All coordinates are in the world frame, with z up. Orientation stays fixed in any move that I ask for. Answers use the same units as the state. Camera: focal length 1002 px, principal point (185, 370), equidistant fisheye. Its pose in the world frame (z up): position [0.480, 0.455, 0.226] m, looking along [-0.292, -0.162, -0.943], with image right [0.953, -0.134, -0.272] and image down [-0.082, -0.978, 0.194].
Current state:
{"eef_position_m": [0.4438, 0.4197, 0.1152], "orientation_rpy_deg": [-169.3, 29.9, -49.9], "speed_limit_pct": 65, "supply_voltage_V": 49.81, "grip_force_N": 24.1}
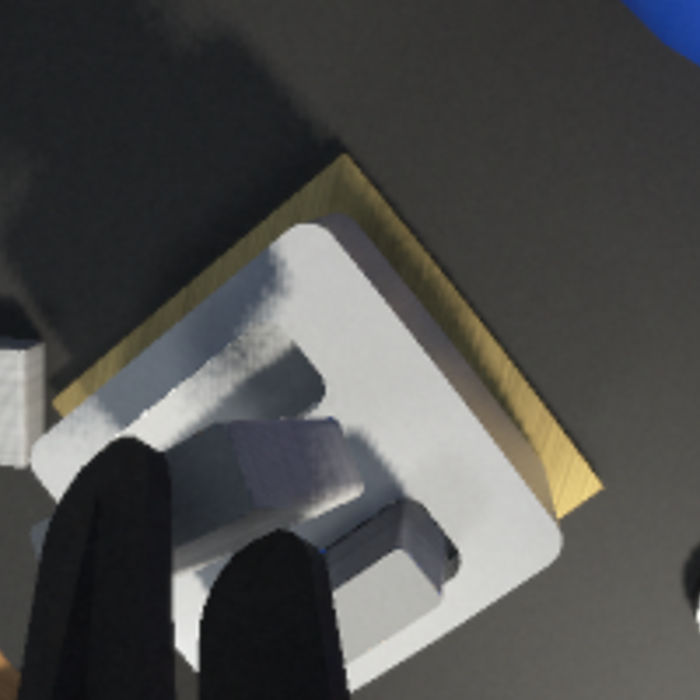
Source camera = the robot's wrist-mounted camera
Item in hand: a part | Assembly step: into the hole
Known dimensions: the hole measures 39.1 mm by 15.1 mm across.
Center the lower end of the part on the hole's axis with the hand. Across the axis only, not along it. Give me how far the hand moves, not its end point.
[-0.0104, 0.0059, 0.0000]
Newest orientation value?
[-169.3, 29.9, -49.9]
